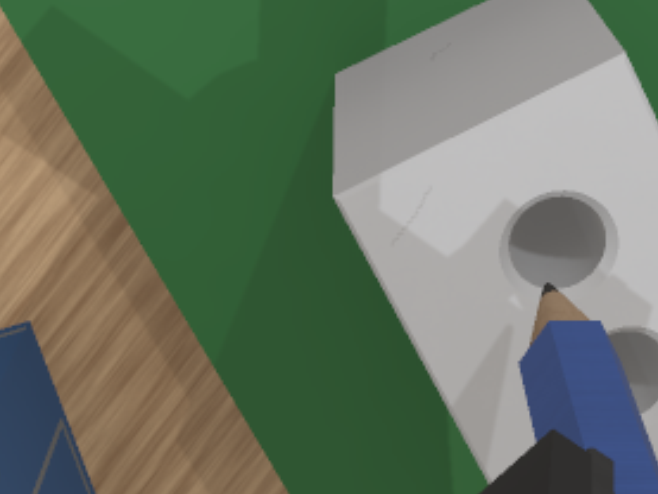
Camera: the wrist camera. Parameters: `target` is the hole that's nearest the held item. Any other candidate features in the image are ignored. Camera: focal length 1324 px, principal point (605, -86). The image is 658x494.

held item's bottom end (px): (547, 287)
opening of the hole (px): (559, 247)
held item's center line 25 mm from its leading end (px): (586, 419)
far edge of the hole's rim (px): (574, 290)
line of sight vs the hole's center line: 26 degrees
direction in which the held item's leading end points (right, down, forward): [-0.18, -0.19, 0.97]
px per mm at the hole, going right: 9.1
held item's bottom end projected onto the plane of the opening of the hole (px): (537, 257)
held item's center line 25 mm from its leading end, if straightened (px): (591, 418)
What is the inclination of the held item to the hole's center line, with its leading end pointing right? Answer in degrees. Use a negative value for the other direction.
1
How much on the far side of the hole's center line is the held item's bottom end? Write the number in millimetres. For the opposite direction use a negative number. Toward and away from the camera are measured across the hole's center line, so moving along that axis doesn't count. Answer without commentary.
0.1
